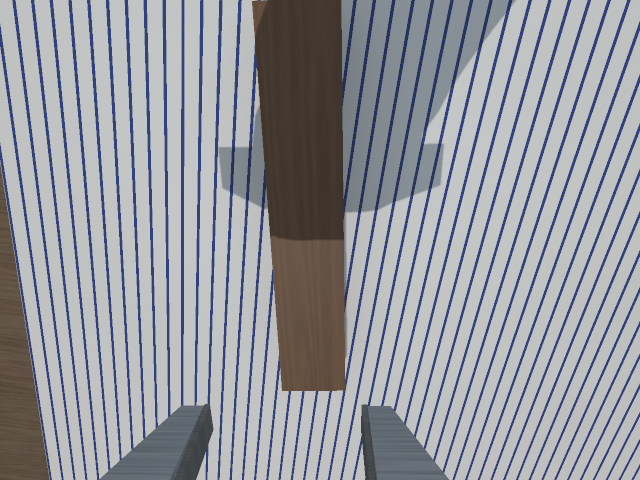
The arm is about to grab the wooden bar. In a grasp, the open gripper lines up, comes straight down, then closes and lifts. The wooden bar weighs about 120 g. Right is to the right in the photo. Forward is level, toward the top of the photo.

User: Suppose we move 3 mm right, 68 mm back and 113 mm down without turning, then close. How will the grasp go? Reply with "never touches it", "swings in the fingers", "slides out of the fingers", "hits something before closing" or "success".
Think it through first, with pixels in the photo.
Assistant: Open fingertips: (277, 363) and (348, 363)
Their height above the table: 12 mm
Way in: clear.
The fingers overlap it by 15 mm from their tips.
Width at the pads: 36 mm
Once gripped, the pads press on it head-on.
Weight: about 120 g
Center of mass: (307, 220), 93 mm horizontally from the middle of where it's gripped
The pads can hold that.
Answer: success

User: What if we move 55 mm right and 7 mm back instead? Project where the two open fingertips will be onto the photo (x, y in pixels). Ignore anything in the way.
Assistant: (398, 438) and (547, 438)

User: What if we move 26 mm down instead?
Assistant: (232, 360) and (355, 360)

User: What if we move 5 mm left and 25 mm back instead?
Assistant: (202, 478) and (341, 479)

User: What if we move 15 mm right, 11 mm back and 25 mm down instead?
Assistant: (274, 387) and (396, 387)

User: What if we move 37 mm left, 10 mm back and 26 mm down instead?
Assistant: (134, 382) and (253, 382)

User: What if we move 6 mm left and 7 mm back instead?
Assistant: (193, 435) and (339, 435)

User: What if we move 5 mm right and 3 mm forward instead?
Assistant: (227, 409) and (377, 409)
